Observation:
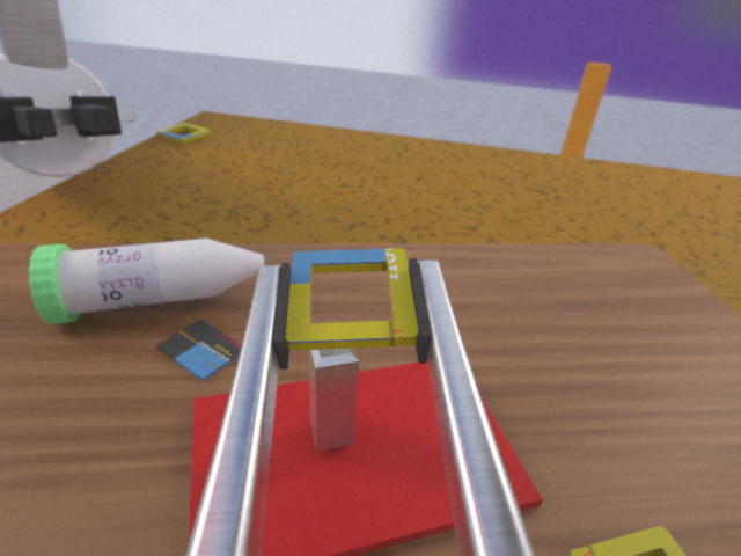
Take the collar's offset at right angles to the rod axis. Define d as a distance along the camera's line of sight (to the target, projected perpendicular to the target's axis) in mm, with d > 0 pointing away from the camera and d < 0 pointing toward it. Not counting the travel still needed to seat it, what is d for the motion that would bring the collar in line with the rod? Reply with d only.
-1.7

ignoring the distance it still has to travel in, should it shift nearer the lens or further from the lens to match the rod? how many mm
nearer the lens, 1.7 mm

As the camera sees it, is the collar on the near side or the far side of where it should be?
the far side

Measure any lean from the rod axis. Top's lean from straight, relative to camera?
10.6° toward the camera.

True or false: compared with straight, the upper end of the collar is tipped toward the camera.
True

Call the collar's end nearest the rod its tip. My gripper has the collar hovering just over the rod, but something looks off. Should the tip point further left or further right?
Further left.

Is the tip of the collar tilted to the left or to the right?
The tip is tilted to the right.

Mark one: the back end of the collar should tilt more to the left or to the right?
right

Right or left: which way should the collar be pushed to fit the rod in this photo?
It should be pushed to the left.

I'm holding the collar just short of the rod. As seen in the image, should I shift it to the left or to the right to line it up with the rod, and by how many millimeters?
To the left, 5.1 mm

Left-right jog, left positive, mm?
5.1 mm

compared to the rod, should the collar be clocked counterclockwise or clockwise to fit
counterclockwise

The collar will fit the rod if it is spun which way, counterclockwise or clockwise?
counterclockwise

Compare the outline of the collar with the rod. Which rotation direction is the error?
Clockwise
